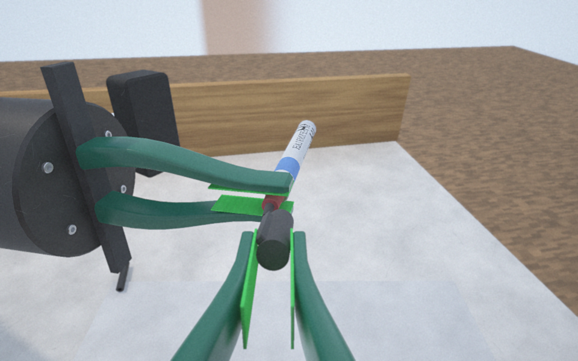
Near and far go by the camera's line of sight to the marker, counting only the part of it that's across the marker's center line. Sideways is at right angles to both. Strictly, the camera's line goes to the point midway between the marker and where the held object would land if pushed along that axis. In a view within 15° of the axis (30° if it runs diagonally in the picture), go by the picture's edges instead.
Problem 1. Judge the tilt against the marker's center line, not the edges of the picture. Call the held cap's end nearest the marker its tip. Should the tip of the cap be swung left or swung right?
It should be swung right.

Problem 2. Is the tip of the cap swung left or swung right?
It's swung left.

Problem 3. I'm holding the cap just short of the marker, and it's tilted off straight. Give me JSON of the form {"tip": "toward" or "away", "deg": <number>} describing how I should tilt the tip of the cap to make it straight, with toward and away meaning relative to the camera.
{"tip": "toward", "deg": 18}

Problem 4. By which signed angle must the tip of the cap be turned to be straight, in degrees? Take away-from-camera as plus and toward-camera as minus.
-18°

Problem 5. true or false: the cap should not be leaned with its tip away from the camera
true

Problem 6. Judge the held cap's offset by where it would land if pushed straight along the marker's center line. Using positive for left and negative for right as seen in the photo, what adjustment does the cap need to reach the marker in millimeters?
+6.9 mm
